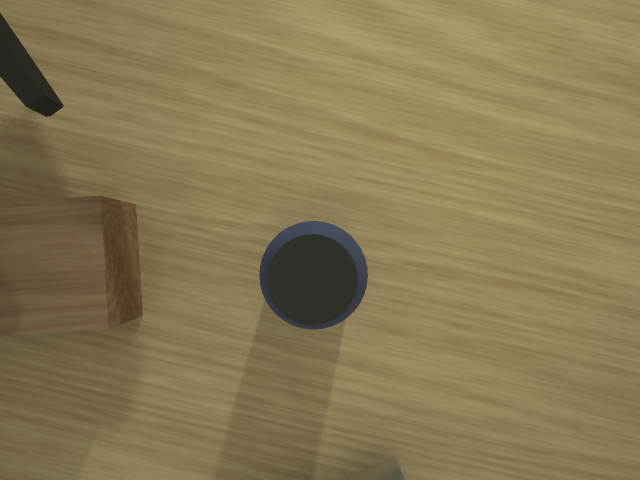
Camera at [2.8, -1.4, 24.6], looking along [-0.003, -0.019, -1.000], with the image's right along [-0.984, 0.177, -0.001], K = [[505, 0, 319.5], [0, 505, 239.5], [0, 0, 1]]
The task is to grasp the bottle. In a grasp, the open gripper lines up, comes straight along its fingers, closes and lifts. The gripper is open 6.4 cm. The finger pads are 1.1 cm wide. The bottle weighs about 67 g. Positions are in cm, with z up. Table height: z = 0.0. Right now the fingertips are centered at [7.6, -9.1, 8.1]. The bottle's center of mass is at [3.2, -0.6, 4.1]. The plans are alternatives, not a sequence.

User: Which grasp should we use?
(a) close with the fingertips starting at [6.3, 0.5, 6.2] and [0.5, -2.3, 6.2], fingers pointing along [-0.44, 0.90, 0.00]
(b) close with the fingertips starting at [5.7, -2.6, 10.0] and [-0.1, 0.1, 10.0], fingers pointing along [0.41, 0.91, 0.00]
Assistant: (a)

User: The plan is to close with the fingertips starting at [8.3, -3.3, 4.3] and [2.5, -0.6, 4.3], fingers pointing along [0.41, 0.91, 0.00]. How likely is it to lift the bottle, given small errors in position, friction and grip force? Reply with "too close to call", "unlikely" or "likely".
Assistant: unlikely
